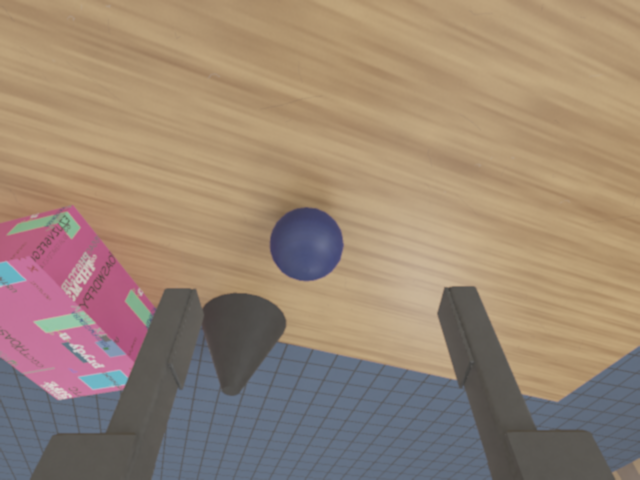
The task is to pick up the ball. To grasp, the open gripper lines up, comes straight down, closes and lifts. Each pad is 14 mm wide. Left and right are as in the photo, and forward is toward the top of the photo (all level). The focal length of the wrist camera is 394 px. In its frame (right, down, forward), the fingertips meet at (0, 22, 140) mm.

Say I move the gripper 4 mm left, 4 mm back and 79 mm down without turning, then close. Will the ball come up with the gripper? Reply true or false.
false
